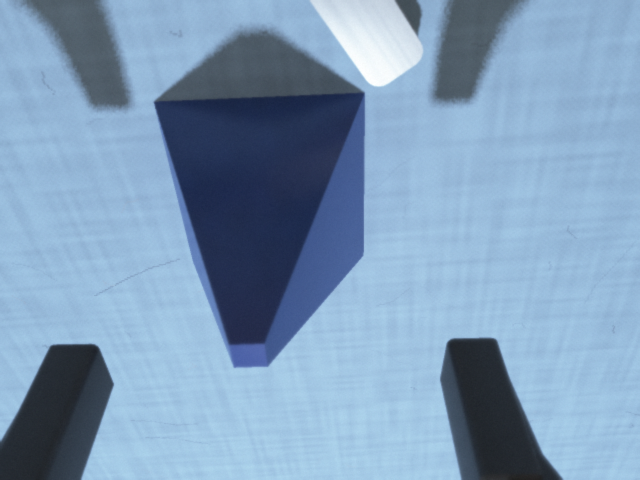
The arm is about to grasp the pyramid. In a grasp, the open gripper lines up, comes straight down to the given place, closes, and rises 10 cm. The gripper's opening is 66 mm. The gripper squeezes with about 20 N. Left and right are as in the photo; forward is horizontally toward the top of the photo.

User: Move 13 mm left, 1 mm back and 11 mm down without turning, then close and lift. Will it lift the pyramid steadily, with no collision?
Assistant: Yes

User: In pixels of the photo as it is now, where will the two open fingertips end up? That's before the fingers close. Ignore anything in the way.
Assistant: (65, 325) and (373, 320)
